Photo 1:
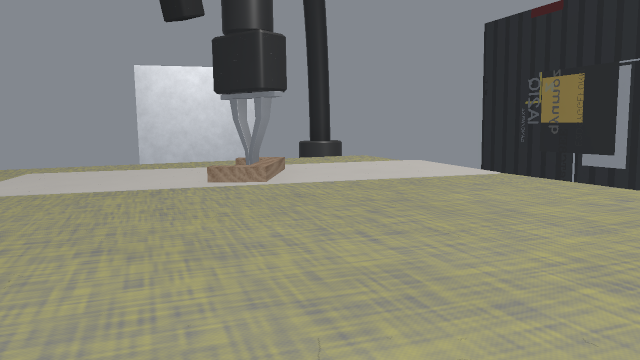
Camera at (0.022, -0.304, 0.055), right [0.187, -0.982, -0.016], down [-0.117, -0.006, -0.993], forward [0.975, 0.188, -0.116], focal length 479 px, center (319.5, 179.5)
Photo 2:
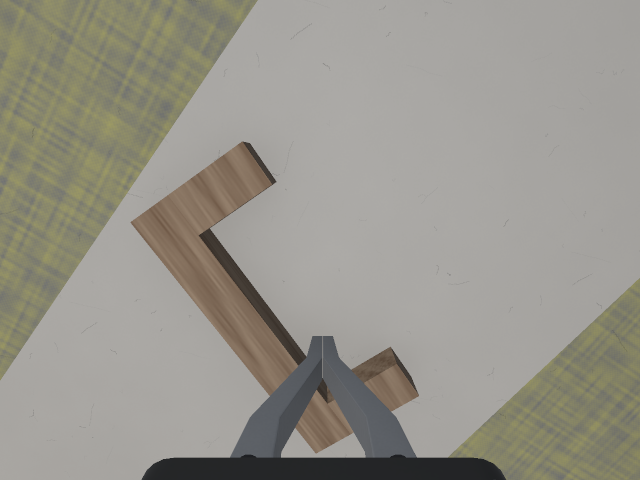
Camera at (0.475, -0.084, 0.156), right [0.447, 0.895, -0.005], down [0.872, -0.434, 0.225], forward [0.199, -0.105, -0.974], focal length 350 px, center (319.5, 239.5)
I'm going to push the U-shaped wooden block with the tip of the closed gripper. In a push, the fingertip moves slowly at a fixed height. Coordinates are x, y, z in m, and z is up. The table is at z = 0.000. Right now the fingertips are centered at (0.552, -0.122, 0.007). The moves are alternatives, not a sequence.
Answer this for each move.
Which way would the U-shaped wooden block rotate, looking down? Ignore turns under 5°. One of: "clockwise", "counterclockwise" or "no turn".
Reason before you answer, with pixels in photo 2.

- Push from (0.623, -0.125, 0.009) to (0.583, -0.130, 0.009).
Center of mass: (269, 316)
Path: (381, 464) to (336, 405)
The line of the push goes through the center of mass.
That leaves almost no lever to turn it.
Answer: no turn

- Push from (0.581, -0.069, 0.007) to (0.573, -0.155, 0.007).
Center of mass: (269, 316)
Path: (451, 350) to (281, 408)
Looking along the push, its line passes 0.047 m left of the center of mass.
Pushing on the left turns it clockwise.
Answer: clockwise

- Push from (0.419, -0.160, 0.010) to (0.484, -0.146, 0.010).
Center of mass: (269, 316)
Path: (88, 116) to (202, 243)
The line of the push goes through the center of mass.
That leaves almost no lever to turn it.
Answer: no turn
